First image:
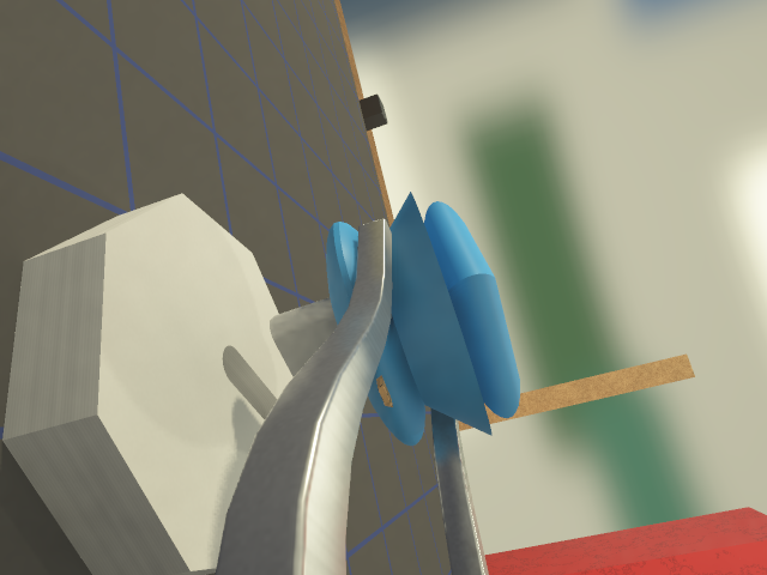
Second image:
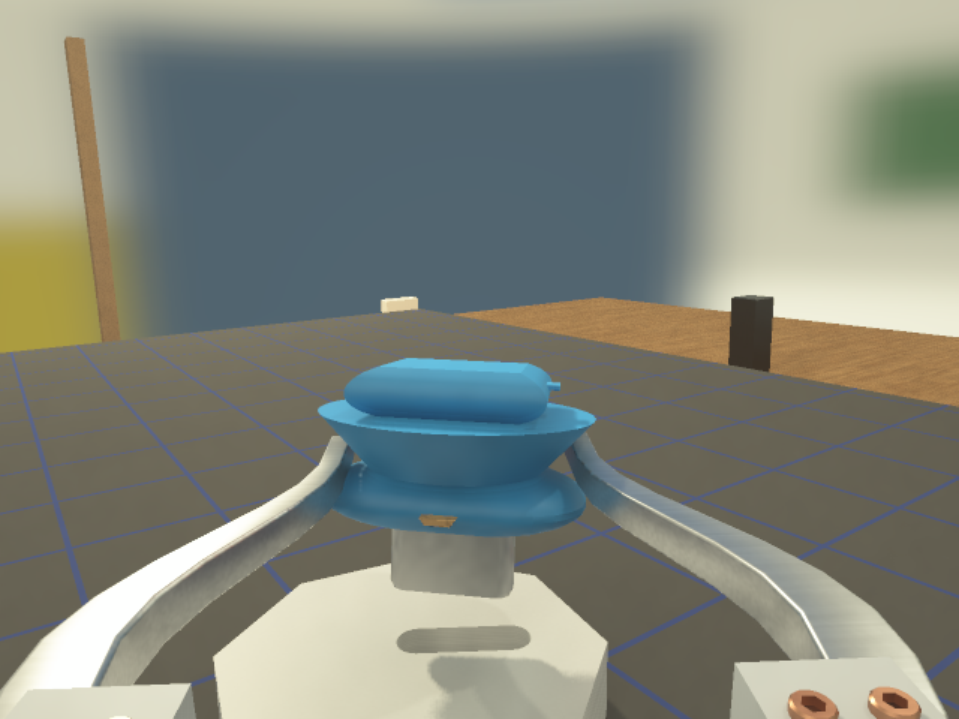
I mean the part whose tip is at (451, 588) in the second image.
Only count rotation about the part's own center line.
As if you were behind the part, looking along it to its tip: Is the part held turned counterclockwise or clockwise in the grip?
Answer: Clockwise
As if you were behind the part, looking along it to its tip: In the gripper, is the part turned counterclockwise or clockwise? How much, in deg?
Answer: Clockwise, 9°
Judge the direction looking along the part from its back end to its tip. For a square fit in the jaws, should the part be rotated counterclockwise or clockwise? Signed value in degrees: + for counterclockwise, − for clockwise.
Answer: 9
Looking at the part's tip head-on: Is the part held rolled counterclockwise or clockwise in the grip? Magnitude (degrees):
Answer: Counterclockwise, 9°
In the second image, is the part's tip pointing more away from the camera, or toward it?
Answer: Away
